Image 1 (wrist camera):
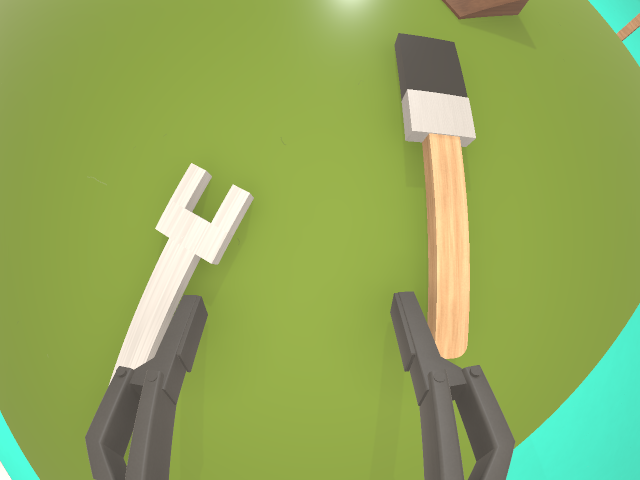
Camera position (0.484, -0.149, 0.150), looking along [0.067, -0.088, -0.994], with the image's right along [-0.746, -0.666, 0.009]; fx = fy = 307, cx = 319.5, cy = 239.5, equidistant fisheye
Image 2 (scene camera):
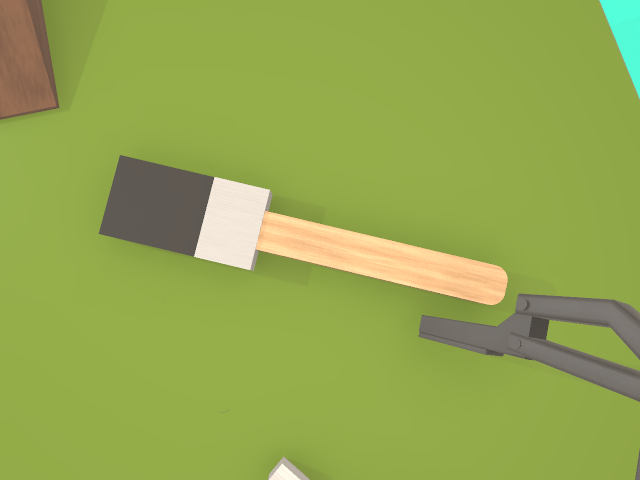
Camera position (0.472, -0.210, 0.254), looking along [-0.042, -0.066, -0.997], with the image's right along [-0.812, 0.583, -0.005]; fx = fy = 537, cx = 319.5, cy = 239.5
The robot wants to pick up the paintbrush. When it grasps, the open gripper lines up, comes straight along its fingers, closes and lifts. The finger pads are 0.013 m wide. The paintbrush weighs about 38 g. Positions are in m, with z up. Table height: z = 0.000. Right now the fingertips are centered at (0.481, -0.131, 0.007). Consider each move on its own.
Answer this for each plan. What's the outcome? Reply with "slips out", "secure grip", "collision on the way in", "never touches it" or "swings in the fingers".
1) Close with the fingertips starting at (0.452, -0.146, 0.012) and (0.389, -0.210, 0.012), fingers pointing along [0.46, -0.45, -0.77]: secure grip
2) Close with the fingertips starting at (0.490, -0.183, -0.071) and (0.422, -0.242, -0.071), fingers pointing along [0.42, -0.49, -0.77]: collision on the way in
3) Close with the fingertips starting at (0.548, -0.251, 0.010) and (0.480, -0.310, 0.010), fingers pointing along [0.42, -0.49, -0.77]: secure grip
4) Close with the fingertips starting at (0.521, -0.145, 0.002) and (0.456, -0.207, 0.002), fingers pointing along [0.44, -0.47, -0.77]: collision on the way in
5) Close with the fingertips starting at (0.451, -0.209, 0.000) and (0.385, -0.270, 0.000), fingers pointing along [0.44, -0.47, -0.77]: collision on the way in
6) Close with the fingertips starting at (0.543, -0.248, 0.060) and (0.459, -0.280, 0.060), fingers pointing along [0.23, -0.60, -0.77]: never touches it
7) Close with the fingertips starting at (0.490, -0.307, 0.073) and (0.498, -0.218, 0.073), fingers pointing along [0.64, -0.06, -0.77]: never touches it
